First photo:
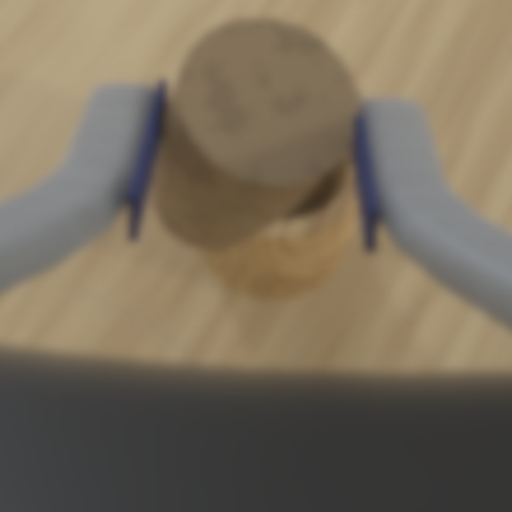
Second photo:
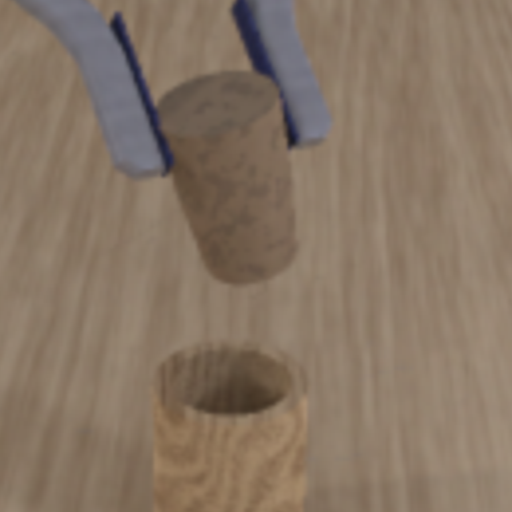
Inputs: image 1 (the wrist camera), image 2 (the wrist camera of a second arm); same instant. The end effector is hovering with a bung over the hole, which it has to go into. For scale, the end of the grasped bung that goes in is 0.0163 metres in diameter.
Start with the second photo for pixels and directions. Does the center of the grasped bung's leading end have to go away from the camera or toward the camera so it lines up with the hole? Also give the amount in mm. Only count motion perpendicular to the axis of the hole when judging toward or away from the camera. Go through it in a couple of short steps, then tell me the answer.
The second photo: tip at [251, 257], hole at [230, 381]
The first photo: tip at [209, 195], hole at [282, 157]
Let g be the gap along the axis, d the offset away from the second photo's camera, and s the offset to the right in the second photo
s ≈ 2.7 mm
In the second photo it looks 17.8 mm out along the axis: 0.84 g + 0.54 d = 17.8
In the first photo it looks -5.3 mm out along the axis: 0.4 g - 0.85 d + 0.34 s = -5.3
Solving: g = 12.7 mm, d = 13.3 mm
Answer: 13.3 mm toward
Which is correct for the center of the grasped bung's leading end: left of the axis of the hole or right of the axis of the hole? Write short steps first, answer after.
Tip at [251, 257], hole at [230, 381]
Gap along the axis ≈ 12.6 mm
Pushed straight in, it lands at [250, 332]
Its miss has a component of 18.8 px right
Scale that way ≈ 6.96 px/mm
Offset = 18.8 / 6.96 = 2.7 mm
Answer: right
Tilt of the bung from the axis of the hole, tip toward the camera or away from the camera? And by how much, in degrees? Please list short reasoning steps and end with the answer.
If it were straight, the bung would be seen about 61° from end-on
It's seen about 56° from end-on
Its upper end leans 61 - 56 = 5° toward the camera, so its tip points away from the camera
Answer: 5° away
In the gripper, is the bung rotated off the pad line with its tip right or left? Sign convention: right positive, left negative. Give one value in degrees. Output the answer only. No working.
+13
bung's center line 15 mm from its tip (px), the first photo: [242, 144]
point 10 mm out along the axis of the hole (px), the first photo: [286, 124]
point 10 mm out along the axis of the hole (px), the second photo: [231, 320]
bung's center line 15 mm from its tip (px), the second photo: [231, 169]
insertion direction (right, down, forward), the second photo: [-0.05, 0.88, 0.48]
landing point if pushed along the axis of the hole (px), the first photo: [210, 232]
